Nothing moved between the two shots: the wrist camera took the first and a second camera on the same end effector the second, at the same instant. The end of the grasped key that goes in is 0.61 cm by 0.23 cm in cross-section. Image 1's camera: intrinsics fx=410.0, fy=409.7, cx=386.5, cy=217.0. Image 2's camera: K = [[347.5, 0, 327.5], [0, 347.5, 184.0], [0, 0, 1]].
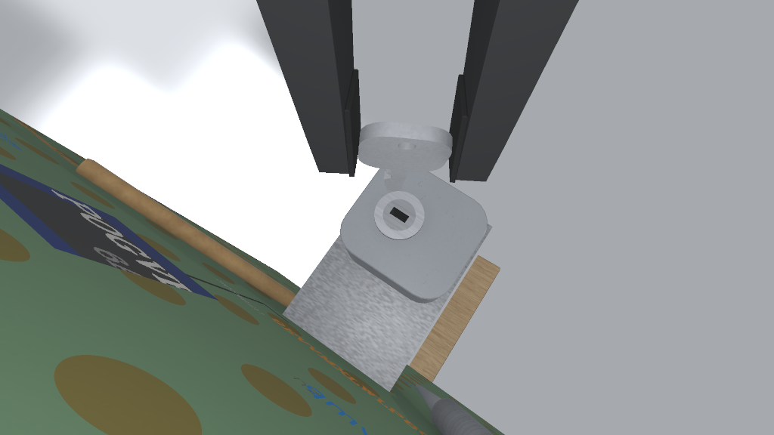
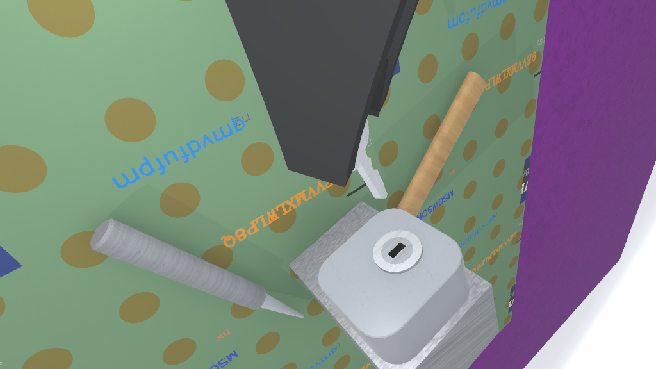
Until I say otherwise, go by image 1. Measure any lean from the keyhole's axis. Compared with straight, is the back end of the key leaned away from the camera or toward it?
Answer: Toward the camera
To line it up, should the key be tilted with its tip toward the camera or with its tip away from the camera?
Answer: Tilt it 3° with its tip toward the camera.
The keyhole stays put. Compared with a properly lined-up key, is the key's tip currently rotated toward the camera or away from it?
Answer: The tip is rotated 3° away from the camera.
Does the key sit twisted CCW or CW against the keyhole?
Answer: It sits twisted 30° CCW.
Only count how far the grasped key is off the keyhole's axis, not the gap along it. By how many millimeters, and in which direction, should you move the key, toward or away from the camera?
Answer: 1.4 mm toward the camera
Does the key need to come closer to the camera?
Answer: Yes.
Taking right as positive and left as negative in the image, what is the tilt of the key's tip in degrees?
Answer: -6°
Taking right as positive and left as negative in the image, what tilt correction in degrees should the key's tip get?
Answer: 6°
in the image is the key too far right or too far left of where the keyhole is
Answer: too far left
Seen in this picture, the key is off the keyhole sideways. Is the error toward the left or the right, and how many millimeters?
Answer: Toward the left, 3.5 mm
